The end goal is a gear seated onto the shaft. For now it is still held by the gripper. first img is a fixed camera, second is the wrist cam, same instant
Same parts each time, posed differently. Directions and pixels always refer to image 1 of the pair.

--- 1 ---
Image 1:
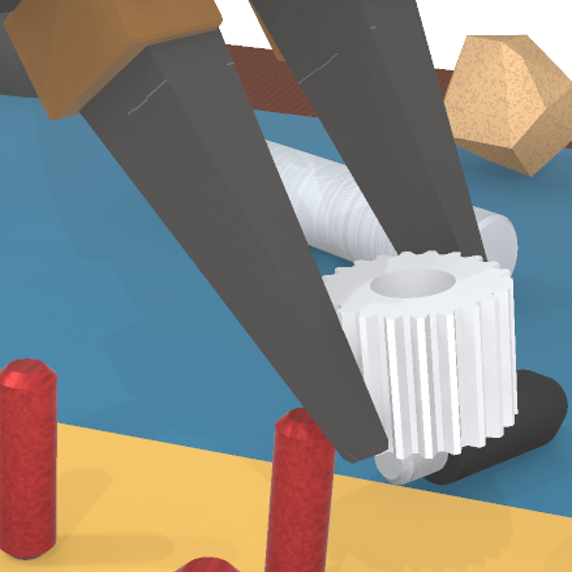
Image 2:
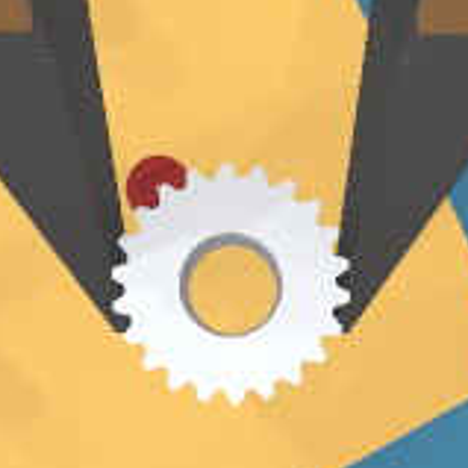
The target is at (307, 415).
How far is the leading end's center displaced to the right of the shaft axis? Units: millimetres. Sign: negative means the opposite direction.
18
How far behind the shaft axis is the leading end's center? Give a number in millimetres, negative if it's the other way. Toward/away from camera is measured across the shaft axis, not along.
-1
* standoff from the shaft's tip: 3 mm

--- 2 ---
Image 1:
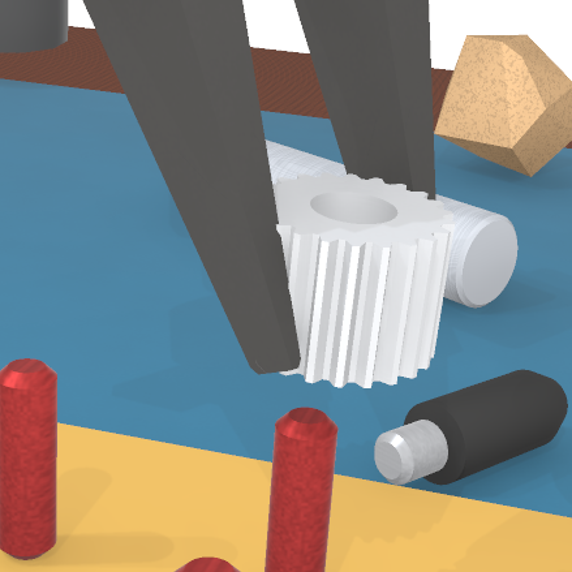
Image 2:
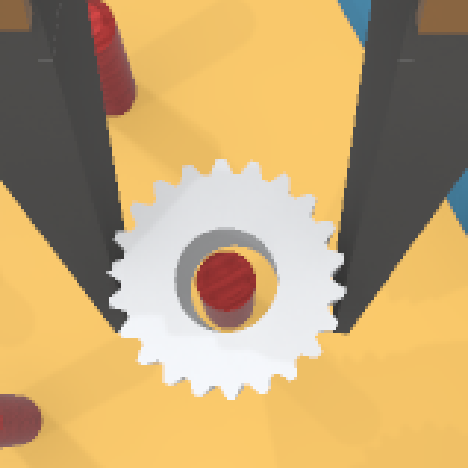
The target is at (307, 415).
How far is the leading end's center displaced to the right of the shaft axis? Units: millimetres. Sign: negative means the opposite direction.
4
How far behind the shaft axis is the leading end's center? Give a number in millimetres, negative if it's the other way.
-1
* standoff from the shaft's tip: 14 mm

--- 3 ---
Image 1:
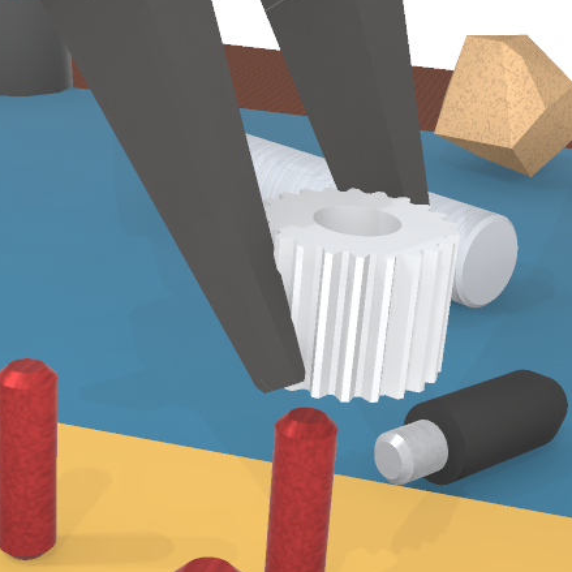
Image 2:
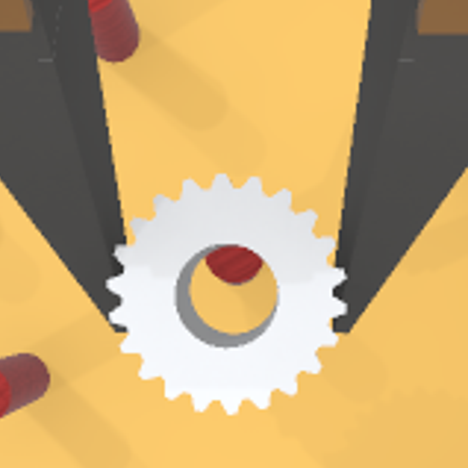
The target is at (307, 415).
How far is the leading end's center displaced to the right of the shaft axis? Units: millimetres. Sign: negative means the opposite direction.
5
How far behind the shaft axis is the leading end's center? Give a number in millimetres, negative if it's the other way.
-4
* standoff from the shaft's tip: 13 mm
